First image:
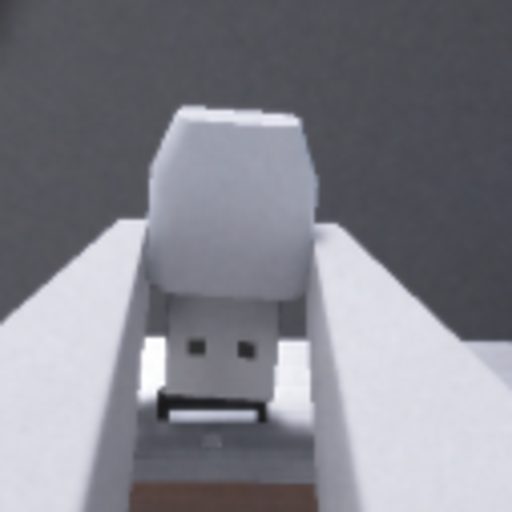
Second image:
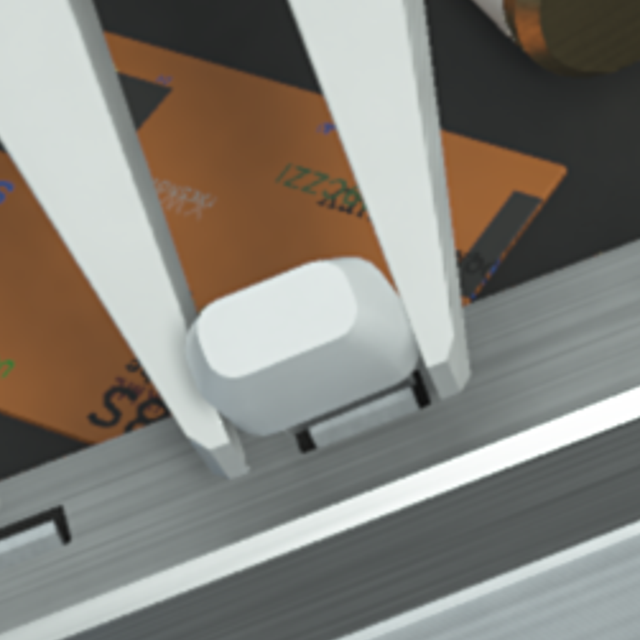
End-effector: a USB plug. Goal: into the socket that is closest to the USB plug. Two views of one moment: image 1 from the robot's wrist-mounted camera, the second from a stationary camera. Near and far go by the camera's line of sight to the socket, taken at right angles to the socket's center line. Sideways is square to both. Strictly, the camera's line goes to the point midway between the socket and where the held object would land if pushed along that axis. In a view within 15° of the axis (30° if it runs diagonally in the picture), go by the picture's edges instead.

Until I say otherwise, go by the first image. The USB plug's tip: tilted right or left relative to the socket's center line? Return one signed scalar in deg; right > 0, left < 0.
-3
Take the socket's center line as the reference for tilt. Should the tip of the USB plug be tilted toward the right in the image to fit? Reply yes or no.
yes
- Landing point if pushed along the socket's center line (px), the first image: (217, 409)
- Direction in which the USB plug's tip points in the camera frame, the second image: [-0.02, 0.22, 0.97]
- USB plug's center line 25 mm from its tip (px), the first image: (235, 164)
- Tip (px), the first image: (218, 391)
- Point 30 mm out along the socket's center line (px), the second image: (261, 185)
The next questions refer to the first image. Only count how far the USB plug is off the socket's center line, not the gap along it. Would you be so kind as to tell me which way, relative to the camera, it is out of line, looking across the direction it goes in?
Toward the camera
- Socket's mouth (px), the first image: (212, 404)
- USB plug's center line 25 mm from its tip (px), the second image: (289, 331)
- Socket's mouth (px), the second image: (360, 411)
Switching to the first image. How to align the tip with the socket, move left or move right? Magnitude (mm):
Left, 0.6 mm
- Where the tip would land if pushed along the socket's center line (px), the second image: (353, 408)
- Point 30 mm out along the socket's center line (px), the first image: (214, 205)
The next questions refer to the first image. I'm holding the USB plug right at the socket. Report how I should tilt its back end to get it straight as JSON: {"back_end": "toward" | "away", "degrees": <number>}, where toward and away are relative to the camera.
{"back_end": "toward", "degrees": 30}
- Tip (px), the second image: (343, 387)
